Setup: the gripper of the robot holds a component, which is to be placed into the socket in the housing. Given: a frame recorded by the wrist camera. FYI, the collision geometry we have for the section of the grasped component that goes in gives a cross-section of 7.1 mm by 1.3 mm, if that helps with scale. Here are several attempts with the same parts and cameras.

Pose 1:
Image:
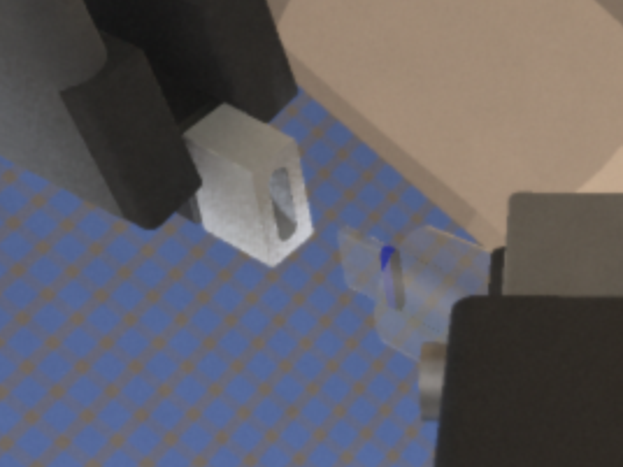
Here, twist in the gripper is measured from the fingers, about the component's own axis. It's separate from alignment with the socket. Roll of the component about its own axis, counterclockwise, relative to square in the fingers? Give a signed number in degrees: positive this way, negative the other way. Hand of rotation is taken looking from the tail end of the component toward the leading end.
0
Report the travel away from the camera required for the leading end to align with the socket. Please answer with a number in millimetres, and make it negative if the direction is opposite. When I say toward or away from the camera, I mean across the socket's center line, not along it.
-3
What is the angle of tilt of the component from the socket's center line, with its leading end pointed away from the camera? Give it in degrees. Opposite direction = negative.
-1
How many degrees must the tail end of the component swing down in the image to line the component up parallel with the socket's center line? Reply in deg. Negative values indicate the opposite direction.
+3
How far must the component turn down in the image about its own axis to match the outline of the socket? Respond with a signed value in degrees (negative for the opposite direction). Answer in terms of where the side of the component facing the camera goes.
0
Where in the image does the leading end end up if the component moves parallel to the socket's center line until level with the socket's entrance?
(295, 228)

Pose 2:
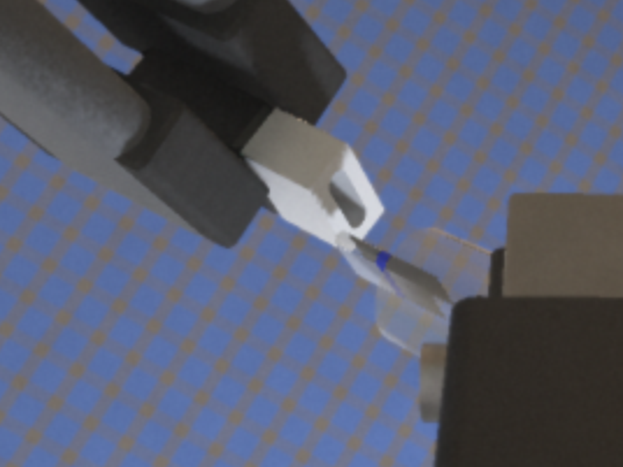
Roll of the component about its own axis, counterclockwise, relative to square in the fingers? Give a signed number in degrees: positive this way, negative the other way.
+20
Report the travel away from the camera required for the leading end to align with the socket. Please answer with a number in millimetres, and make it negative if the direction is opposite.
+2
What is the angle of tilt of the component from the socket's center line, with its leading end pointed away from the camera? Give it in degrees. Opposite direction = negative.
0
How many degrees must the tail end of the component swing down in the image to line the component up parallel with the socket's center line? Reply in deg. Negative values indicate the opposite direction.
+2
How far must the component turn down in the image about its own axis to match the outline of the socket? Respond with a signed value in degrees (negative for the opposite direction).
-3
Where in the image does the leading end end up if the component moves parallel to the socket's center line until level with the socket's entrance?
(318, 235)

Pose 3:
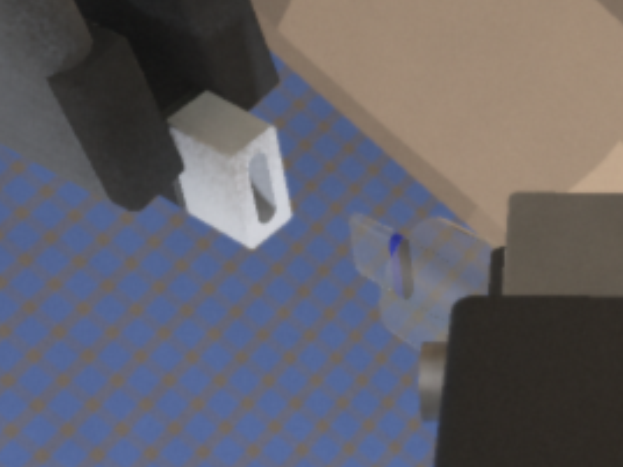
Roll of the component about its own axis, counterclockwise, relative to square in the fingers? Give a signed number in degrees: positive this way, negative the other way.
0
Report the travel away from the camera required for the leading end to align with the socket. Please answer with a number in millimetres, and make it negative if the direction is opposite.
0
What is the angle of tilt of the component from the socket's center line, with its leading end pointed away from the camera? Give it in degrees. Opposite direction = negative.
0
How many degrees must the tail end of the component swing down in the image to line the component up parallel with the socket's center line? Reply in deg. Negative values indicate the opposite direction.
0
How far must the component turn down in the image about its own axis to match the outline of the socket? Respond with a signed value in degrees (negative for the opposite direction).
0
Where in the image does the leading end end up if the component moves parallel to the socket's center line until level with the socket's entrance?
(262, 188)

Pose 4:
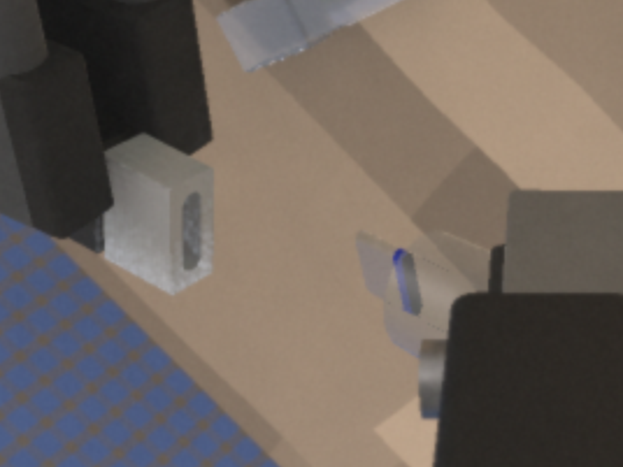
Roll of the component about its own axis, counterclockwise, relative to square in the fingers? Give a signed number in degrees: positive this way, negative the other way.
0
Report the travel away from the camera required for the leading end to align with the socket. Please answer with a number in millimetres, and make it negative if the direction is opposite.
-5
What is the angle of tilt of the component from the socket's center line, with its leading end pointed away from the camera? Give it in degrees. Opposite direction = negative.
+8
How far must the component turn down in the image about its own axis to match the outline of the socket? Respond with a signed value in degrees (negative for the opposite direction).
-14
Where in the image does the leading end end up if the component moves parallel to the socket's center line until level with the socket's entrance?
(244, 199)

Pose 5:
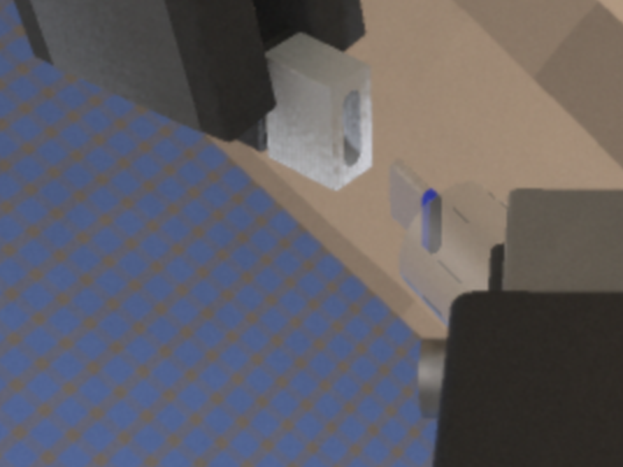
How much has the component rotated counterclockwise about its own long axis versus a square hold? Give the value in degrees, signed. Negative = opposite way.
-1
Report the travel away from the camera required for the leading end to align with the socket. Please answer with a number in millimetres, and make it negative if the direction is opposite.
+3
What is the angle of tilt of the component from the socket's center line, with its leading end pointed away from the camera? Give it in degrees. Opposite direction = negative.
+4
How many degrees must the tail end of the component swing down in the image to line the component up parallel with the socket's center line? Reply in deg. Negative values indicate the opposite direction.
-14
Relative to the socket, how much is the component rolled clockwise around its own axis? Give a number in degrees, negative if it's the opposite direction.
-7
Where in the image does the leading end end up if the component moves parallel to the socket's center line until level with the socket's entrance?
(321, 149)

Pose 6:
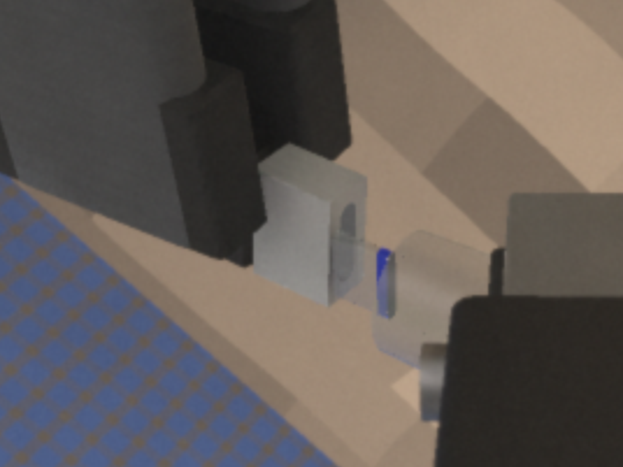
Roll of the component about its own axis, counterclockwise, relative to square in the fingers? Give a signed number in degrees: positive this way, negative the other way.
-8
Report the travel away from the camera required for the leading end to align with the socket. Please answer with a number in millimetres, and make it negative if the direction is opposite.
+1
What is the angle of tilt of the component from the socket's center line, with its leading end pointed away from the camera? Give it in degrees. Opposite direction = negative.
+1
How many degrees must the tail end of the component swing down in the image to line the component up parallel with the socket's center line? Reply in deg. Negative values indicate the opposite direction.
+1
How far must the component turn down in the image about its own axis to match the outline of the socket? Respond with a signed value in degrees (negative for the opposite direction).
-4
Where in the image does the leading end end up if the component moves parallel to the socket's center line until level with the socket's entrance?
(334, 261)

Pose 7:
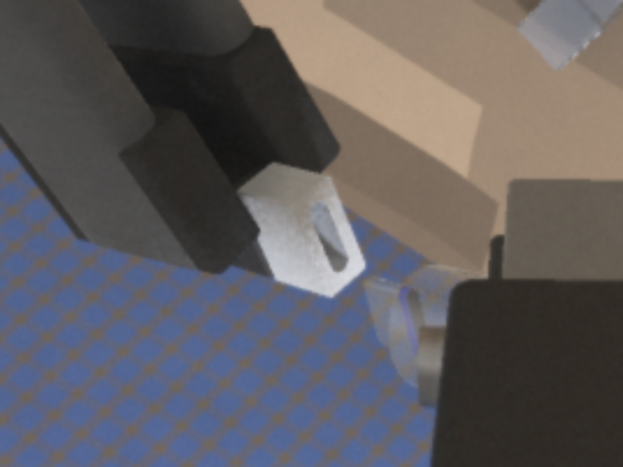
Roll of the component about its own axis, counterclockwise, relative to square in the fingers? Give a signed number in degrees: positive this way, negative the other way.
-7
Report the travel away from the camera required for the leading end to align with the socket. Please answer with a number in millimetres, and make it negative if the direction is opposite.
+4
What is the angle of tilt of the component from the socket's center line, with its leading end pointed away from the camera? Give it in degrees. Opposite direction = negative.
0
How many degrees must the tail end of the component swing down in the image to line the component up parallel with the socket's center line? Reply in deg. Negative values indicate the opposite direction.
0
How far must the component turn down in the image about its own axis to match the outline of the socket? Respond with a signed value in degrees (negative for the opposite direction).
+7
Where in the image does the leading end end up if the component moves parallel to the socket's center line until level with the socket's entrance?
(281, 279)
